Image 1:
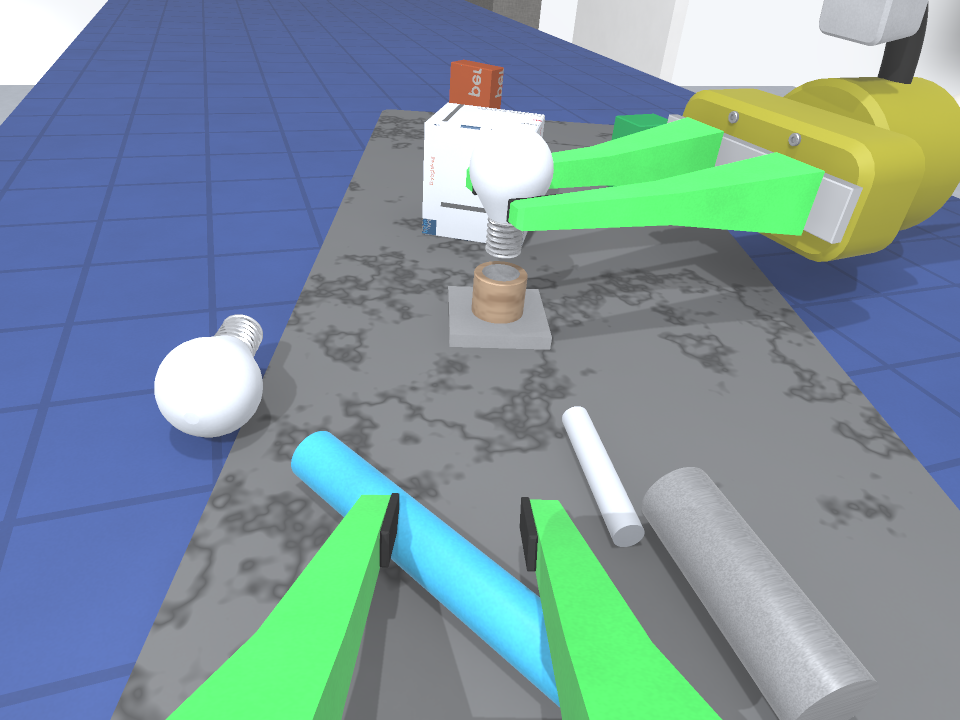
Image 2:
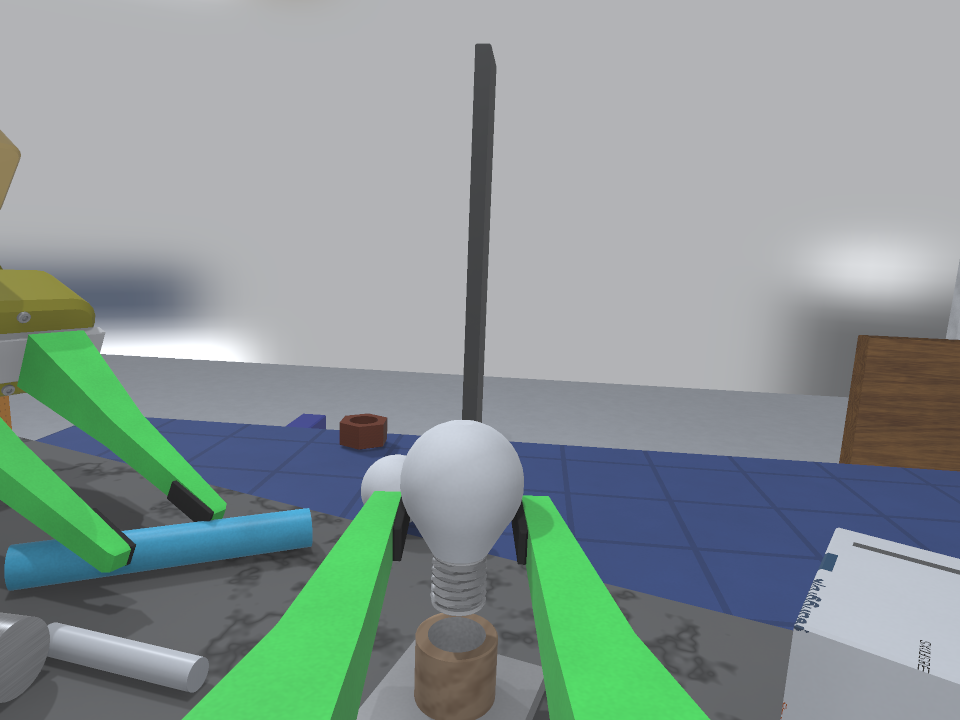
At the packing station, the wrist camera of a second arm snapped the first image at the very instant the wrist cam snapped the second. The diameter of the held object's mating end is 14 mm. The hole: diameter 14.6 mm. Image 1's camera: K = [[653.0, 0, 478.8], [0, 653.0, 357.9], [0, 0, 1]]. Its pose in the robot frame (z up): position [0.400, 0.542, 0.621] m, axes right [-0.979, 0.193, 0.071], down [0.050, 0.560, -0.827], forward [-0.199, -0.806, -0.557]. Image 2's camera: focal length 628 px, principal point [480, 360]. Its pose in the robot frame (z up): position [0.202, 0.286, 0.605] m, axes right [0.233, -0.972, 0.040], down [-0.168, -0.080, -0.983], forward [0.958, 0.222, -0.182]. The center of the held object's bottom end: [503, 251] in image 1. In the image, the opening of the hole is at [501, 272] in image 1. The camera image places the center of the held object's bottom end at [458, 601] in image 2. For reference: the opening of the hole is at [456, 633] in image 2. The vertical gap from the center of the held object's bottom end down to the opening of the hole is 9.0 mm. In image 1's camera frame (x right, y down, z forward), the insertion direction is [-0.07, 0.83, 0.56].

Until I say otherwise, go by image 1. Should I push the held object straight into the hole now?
Yes. It's lined up and straight, so slide it straight in.
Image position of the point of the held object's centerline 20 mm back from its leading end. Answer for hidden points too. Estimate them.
[508, 200]
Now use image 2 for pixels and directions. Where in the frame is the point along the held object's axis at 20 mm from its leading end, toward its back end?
[460, 526]
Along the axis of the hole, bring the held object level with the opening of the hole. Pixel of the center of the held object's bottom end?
[456, 633]
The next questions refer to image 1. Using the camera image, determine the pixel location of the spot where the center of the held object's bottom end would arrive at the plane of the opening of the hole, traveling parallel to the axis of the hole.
[501, 272]
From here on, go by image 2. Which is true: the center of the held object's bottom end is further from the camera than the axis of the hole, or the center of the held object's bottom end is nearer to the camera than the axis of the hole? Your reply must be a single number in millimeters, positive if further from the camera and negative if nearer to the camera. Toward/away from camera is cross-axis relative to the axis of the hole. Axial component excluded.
0
